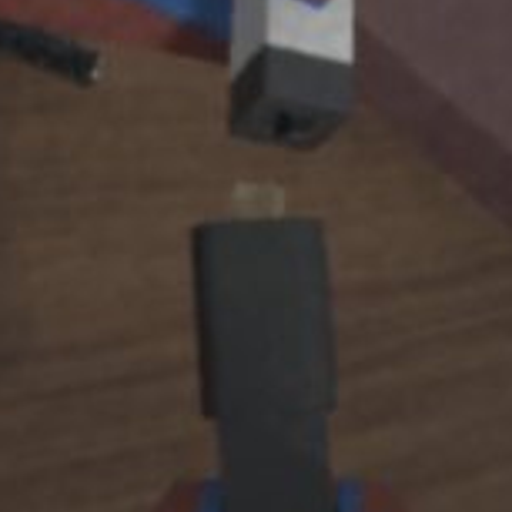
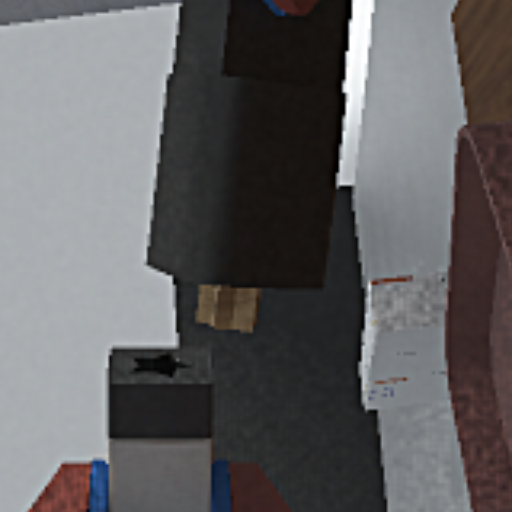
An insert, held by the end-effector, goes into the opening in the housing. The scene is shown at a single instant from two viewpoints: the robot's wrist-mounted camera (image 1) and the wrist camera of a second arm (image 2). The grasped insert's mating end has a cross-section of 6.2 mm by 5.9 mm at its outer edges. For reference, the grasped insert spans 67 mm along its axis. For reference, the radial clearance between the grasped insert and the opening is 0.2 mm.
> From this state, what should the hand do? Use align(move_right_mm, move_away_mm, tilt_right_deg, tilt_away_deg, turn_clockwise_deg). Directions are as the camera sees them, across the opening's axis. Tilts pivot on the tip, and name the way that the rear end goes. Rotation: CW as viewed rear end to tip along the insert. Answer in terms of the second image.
align(-6.8, 0.7, -6, -9, 24)
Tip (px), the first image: (254, 187)
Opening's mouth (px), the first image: (288, 125)
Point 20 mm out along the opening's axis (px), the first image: (285, 311)
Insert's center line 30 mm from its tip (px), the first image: (275, 469)
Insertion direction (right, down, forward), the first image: [0.01, -0.90, 0.44]
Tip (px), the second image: (228, 325)
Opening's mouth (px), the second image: (160, 364)
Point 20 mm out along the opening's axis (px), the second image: (160, 171)
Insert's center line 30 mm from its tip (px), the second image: (263, 25)
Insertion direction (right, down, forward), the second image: [0.00, 0.99, 0.15]
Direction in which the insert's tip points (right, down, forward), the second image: [-0.11, 0.99, 0.00]
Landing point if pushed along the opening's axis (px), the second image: (227, 367)
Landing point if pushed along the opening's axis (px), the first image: (255, 148)
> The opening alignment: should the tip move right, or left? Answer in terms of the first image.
Right
